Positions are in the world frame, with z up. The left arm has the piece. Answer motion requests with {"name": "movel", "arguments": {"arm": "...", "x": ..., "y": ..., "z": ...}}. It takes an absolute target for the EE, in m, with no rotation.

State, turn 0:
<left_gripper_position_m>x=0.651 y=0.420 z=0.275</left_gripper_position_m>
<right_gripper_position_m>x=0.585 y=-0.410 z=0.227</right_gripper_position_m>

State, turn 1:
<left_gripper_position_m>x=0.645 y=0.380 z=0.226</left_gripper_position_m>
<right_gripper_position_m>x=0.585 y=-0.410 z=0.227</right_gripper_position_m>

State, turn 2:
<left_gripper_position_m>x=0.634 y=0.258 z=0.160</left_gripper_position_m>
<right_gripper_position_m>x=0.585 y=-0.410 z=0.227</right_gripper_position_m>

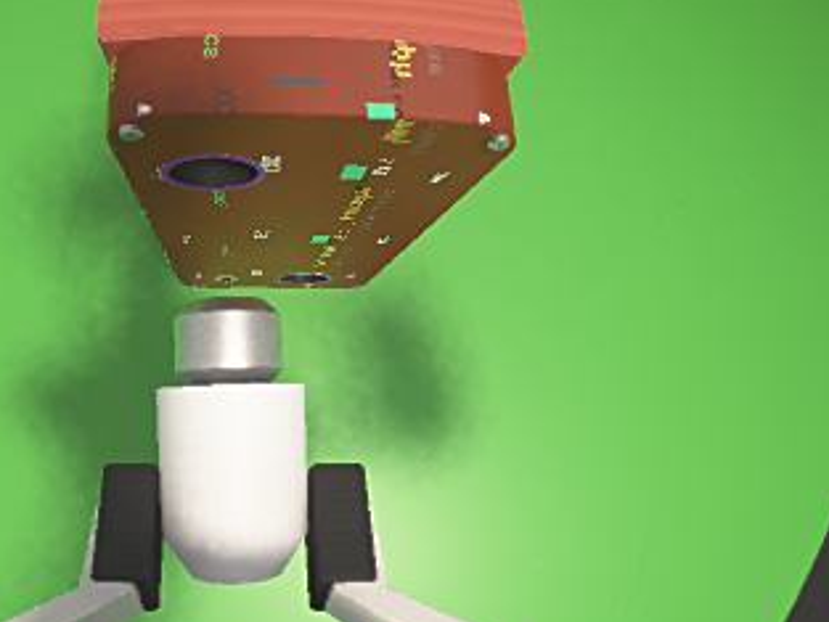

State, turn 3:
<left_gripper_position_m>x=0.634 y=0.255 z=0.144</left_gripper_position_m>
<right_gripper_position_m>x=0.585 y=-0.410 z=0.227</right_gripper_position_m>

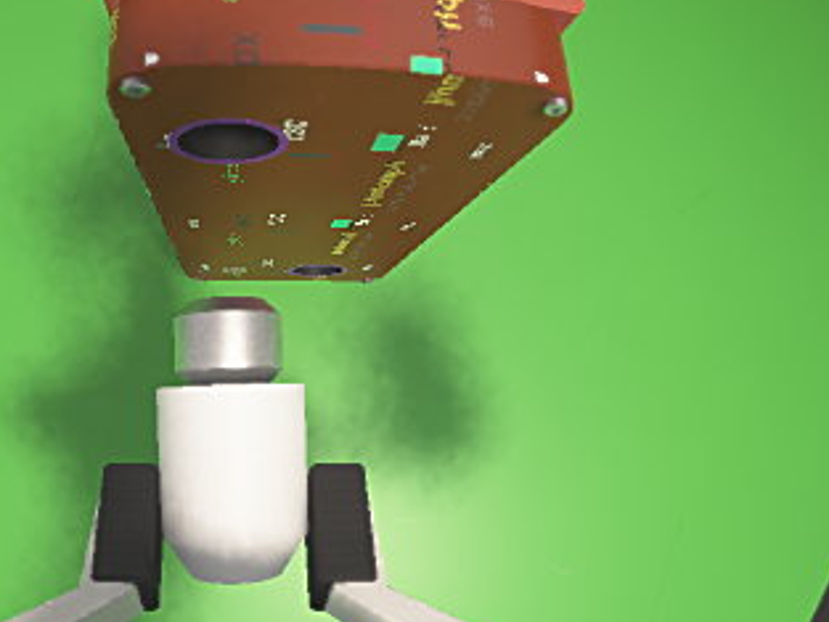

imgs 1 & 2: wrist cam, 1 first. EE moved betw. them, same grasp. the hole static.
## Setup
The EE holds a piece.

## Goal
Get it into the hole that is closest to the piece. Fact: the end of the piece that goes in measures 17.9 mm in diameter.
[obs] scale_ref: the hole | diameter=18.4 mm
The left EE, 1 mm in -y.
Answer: {"name": "movel", "arguments": {"arm": "left", "x": 0.634, "y": 0.254, "z": 0.144}}

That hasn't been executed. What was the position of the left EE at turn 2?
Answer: x=0.634 y=0.258 z=0.160
